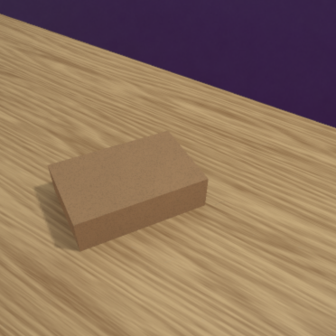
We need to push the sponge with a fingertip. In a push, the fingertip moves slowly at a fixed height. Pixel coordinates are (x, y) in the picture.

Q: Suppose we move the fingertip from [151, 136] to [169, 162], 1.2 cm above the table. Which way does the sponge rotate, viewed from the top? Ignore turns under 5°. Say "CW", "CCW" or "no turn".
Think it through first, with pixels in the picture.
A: In the picture, it goes mostly down.
The center of mass is at [128, 185].
The push's line passes right of the center of mass.
Pushing down, right of the center of mass, turns it clockwise.
Answer: CW
